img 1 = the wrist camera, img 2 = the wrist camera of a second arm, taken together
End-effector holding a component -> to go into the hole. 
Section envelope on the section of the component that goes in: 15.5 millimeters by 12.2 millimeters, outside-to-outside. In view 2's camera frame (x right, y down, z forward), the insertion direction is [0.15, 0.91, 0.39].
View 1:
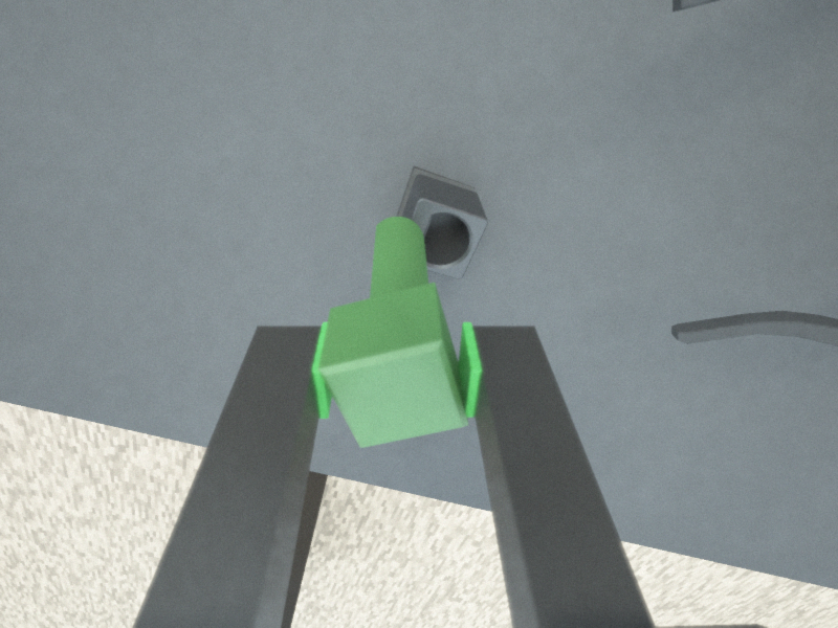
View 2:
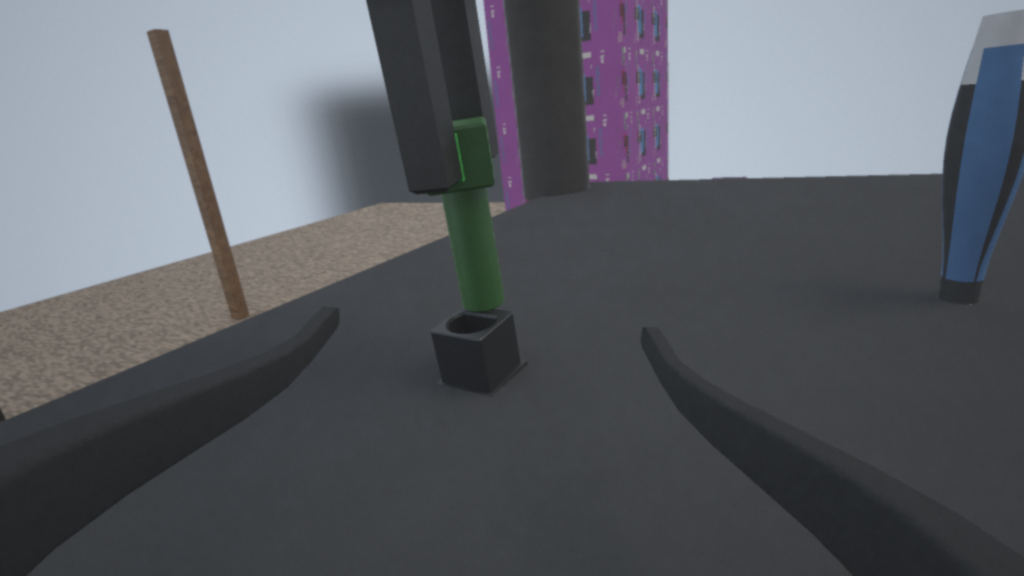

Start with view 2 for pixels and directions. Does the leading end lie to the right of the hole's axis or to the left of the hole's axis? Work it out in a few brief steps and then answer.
Leading end at (484,303), hole at (471,321)
Gap along the axis ≈ 0.4 mm
Pushed straight in, it lands at (484,304)
Its miss has a component of 15.4 px to the right
Scale that way ≈ 2.81 px/mm
Offset = 15.4 / 2.81 = 5.5 mm
Final answer: Right
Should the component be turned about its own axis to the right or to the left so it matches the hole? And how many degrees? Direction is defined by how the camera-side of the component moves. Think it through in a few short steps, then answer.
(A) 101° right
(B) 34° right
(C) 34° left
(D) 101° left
Across its leading end, its midline runs from (465,306) to (503,300)
Matched to the hole, that would run from (468,301) to (500,305)
So it's rolled about 34° to the right
Final answer: C
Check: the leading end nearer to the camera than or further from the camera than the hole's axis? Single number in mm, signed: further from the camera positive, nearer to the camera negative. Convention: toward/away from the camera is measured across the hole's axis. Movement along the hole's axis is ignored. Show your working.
View 2: leading end at (484,303), hole at (471,321)
View 1: leading end at (397,240), hole at (441,241)
Let g be the gap along the axis, d the offset away from view 2's camera, and s the offset to the right in view 2
s ≈ 5.5 mm
In view 2 it looks 5.5 mm out along the axis: 0.9 g + 0.43 d - 0.01 s = 5.5
In view 1 it looks -12.7 mm across the axis (right is positive): -0.98 d - 0.17 s = -12.7
Solving: g = 0.4 mm, d = 12.0 mm
Final answer: 12.0
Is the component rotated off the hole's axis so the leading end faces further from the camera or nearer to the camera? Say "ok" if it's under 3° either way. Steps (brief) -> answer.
If it were straight, the component would be seen about 66° from end-on
It's seen about 66° from end-on
Its tail end leans 66 - 66 = 0°
Final answer: ok
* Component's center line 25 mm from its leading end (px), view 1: (397,285)
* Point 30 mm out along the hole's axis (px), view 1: (451,298)
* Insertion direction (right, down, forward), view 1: [-0.03, -0.58, 0.82]
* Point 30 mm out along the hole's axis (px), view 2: (455,238)
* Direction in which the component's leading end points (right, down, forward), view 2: [0.14, 0.91, 0.39]
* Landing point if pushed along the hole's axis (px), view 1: (397,239)
